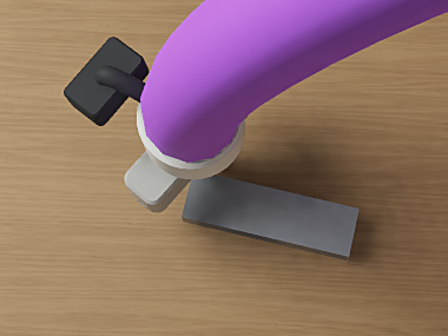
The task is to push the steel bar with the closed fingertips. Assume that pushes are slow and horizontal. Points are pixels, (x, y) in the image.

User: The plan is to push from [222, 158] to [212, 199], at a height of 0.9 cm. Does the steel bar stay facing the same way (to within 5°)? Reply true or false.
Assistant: false
